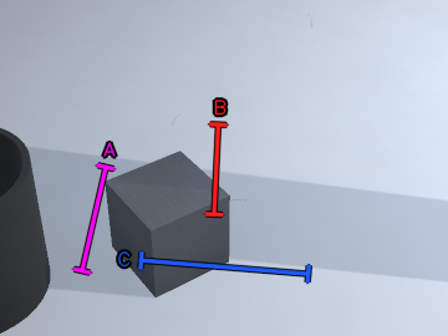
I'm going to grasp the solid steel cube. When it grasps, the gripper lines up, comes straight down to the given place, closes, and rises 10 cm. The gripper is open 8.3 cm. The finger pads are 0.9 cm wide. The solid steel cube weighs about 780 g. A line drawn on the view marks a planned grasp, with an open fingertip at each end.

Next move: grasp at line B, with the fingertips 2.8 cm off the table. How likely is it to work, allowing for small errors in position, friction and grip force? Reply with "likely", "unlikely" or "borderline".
unlikely
